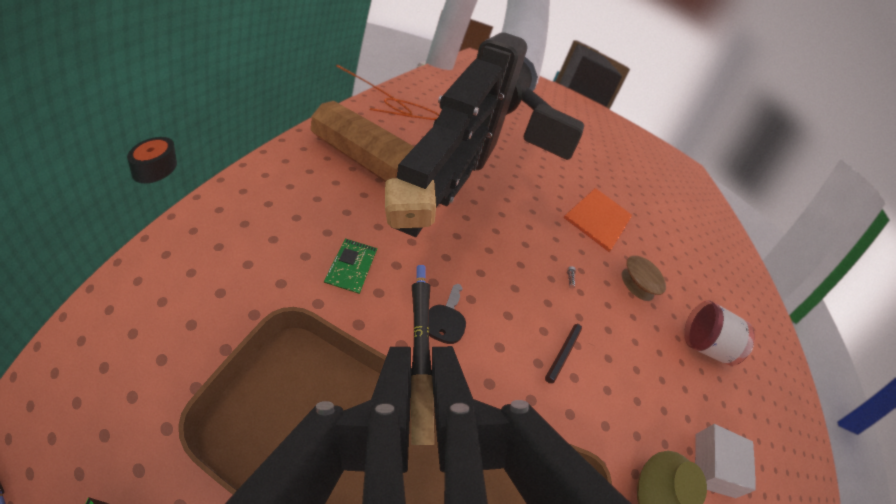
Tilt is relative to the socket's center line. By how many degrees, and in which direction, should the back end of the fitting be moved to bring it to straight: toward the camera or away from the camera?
6.4°, away from the camera

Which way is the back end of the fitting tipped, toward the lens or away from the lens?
Toward the lens

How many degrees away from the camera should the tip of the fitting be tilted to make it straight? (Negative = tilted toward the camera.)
-6.4°

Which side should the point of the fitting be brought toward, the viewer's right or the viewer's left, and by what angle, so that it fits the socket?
The viewer's left, 2.9°

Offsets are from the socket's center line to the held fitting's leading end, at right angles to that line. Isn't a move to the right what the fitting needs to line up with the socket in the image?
No

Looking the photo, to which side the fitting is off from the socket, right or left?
Right
